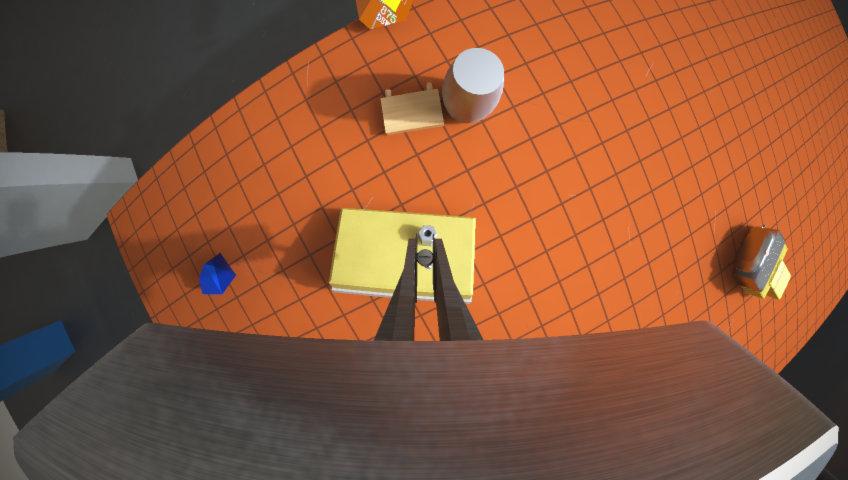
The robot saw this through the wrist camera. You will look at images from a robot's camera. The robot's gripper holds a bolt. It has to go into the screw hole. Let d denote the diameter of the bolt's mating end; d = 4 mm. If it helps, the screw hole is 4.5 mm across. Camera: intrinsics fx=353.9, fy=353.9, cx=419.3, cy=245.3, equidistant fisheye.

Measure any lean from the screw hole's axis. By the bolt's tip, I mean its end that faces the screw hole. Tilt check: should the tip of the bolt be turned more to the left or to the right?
left
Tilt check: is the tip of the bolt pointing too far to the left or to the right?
right
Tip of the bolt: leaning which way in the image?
Right
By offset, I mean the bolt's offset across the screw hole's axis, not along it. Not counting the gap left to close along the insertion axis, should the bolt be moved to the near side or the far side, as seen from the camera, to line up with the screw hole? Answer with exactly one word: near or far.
far
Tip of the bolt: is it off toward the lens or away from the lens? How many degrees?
Away from the lens, 6°
